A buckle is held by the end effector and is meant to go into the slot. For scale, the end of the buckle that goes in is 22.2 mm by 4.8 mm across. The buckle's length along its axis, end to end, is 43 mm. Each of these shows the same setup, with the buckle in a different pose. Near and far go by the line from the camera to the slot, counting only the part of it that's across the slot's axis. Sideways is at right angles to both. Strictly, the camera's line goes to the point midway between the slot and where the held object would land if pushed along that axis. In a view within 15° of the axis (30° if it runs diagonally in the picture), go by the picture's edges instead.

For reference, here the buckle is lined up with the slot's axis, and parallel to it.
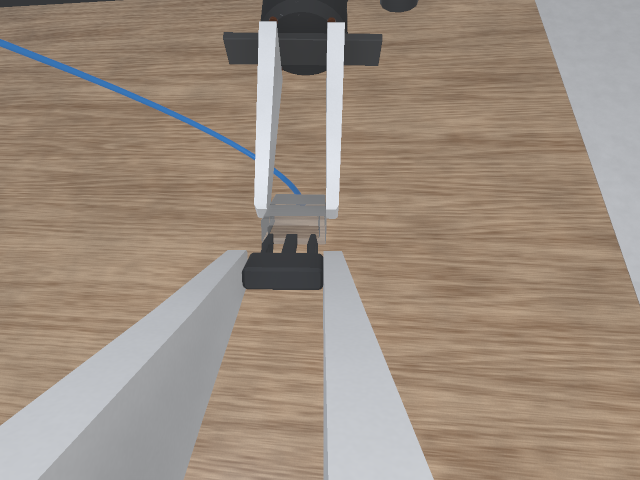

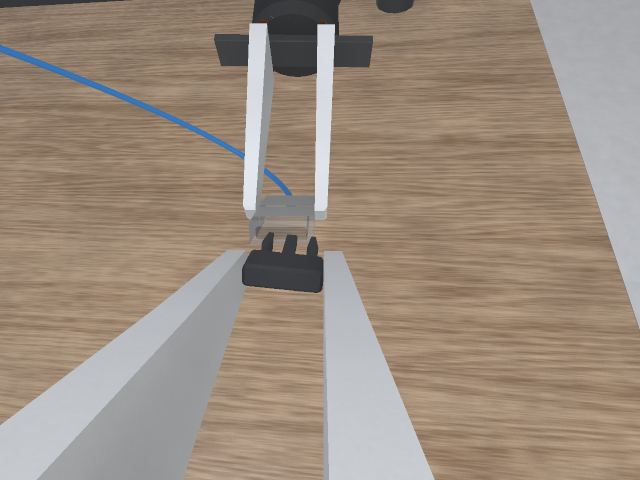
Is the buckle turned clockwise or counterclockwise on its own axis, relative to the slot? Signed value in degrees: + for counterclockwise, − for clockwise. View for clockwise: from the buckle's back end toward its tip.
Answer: -6

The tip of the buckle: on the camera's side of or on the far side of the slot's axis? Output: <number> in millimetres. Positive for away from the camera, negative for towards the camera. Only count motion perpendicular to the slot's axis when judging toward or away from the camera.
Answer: -2.1

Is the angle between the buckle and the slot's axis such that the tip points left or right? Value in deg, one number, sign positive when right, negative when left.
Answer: 0

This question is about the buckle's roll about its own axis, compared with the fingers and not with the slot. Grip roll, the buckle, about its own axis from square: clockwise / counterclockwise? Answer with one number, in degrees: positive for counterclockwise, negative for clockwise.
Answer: -6

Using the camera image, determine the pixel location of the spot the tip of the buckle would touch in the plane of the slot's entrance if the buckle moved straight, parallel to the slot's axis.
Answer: (293, 232)

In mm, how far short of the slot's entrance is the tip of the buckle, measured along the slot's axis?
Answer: 11.4 mm

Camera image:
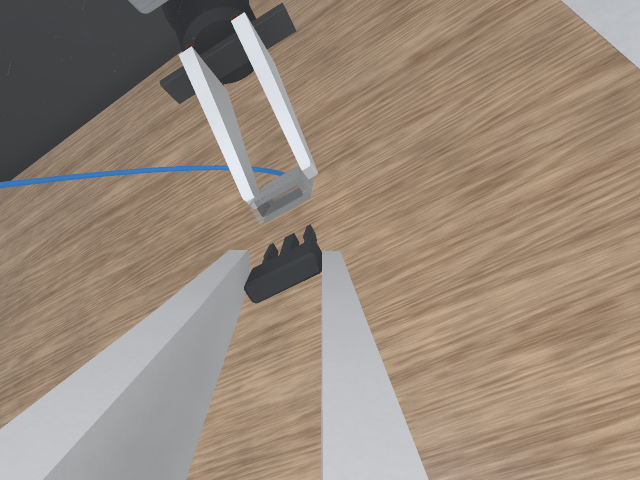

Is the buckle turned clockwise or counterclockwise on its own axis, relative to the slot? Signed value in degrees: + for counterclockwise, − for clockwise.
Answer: -2

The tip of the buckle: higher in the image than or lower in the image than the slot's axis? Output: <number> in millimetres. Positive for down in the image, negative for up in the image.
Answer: 10.0

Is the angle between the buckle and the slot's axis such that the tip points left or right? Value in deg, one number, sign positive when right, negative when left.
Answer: 0

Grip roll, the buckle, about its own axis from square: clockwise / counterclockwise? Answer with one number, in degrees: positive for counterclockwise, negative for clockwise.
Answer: 28

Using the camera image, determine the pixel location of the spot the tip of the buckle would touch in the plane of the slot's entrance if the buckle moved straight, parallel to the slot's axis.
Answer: (296, 221)

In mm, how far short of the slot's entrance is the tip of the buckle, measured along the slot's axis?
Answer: Hard to tell when looking along the axis: probably 17 to 37 mm. A look from the side would settle it.

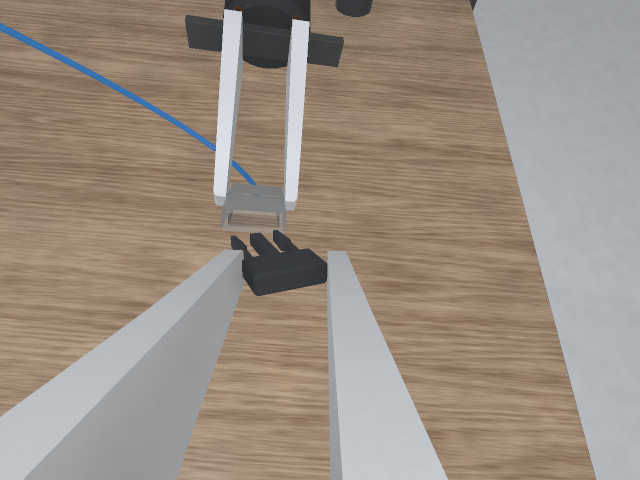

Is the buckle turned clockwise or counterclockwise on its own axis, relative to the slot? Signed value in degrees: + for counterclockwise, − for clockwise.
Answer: 6

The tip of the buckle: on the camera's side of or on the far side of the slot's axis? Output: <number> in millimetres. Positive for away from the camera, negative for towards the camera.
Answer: 1.9

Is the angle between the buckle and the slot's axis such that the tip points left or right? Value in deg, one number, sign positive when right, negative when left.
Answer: -18

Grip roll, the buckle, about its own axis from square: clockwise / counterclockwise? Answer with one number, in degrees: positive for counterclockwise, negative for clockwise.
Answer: -1

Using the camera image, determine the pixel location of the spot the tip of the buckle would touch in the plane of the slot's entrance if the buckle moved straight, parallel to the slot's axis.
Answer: (256, 224)

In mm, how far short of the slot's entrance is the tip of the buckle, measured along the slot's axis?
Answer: 19.6 mm

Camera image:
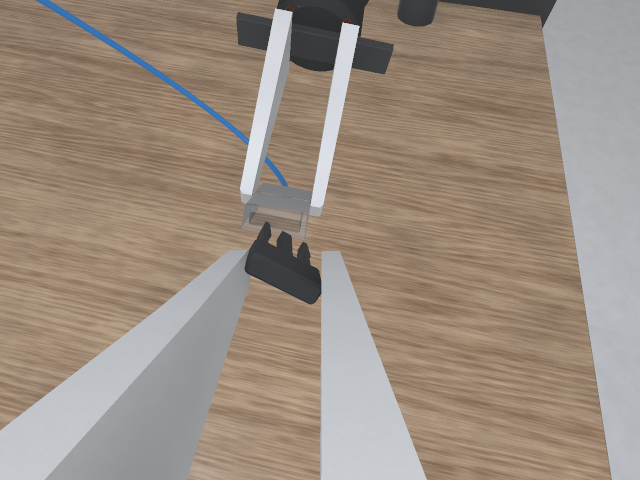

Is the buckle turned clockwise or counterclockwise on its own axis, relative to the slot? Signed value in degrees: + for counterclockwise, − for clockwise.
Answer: -21

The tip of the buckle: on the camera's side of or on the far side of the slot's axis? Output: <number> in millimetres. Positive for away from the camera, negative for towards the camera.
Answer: 1.0

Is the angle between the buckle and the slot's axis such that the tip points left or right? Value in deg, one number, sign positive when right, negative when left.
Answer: -6

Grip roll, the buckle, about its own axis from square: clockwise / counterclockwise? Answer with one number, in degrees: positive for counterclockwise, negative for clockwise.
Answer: -31

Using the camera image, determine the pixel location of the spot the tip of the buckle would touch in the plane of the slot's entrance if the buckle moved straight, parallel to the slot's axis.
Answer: (286, 228)

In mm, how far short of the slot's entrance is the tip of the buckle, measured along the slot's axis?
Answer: 12.4 mm

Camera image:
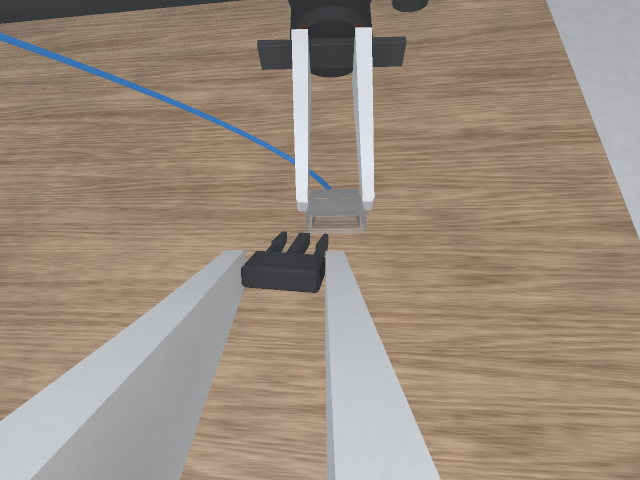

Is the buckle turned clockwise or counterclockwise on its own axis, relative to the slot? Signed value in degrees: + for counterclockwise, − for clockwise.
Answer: -2

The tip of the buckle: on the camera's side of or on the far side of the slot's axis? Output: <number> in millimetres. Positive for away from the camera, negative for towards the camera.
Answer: -0.3

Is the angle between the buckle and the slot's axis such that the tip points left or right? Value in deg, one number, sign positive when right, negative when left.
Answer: 8

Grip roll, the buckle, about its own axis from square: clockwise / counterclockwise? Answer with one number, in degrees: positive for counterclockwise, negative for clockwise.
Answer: 0

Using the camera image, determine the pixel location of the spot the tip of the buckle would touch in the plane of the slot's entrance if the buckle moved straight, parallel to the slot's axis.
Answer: (308, 220)

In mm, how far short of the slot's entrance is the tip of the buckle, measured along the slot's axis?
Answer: 28.1 mm

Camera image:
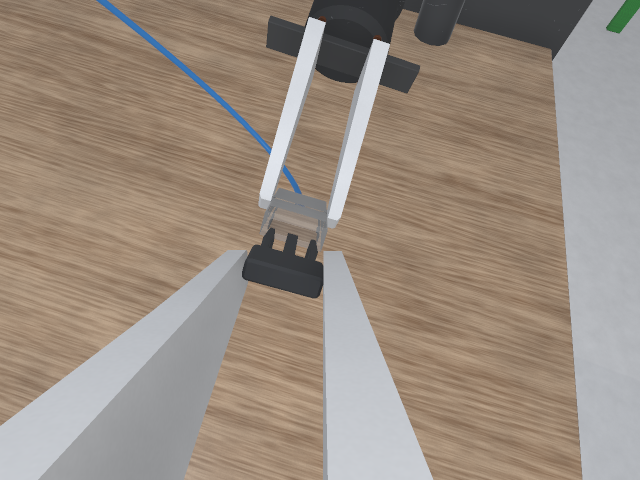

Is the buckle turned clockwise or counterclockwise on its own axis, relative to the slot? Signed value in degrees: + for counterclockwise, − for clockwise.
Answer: 0

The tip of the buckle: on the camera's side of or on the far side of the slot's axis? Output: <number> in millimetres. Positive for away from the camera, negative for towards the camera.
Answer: 0.0

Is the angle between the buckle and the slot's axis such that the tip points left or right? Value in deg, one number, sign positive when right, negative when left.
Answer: 0

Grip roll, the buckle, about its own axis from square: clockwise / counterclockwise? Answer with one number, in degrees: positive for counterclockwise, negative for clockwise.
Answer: -16

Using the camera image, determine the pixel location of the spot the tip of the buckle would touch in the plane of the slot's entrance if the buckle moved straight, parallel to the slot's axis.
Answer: (293, 231)

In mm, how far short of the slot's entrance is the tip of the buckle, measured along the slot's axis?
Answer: 11.1 mm

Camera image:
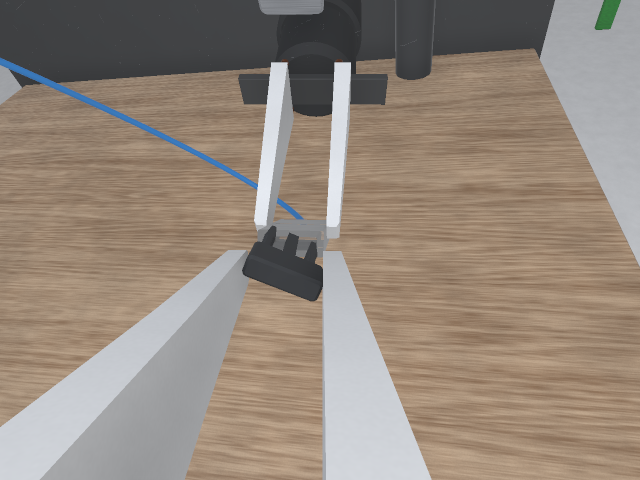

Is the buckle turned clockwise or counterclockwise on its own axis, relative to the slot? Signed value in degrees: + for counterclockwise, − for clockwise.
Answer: -23

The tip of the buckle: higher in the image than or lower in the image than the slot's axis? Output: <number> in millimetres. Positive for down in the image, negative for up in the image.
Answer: -2.6

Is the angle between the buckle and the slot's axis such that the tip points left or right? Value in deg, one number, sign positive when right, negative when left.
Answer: -4

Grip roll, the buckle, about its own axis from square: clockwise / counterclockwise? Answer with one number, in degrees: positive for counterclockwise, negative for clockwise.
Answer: -23

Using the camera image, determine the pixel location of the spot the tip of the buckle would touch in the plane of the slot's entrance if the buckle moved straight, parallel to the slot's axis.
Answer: (293, 237)

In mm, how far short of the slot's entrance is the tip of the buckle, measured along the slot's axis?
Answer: Hard to tell when looking along the axis: probably 0 to 12 mm. A look from the side would settle it.
